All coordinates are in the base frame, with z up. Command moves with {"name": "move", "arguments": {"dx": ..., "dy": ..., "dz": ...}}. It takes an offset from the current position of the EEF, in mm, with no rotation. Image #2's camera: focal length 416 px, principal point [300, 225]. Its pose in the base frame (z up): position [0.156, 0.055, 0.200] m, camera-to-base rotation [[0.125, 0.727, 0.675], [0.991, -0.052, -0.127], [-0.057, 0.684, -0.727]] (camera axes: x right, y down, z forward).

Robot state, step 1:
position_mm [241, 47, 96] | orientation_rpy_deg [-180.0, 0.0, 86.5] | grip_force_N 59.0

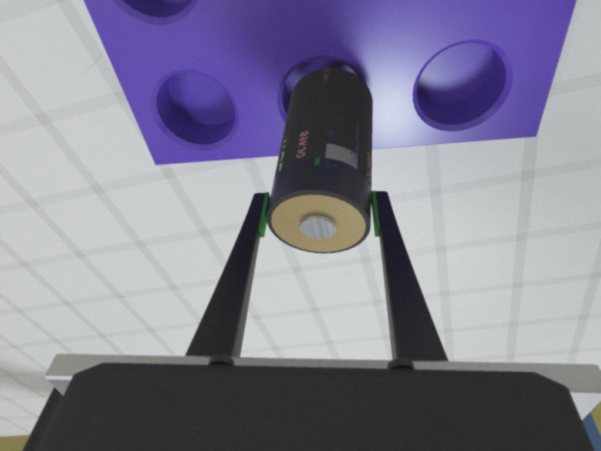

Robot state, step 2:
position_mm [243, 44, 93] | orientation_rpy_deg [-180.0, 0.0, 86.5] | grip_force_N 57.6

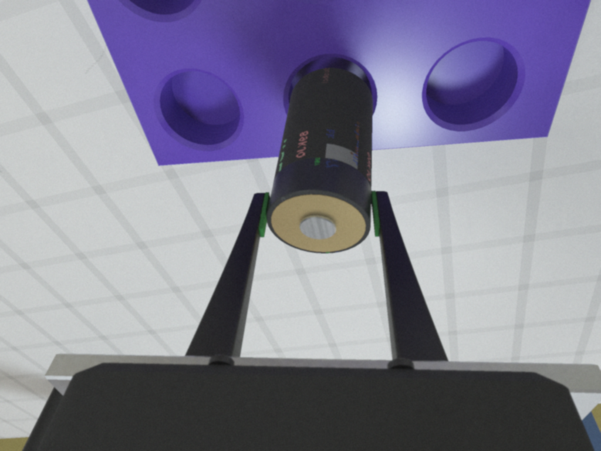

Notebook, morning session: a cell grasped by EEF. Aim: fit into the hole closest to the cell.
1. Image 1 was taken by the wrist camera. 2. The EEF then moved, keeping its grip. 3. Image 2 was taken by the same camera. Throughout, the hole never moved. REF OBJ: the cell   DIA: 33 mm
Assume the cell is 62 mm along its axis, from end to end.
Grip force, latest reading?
57.6 N
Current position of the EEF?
[243, 44, 93]
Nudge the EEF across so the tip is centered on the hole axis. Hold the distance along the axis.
{"name": "move", "arguments": {"dx": 0, "dy": -1, "dz": 0}}
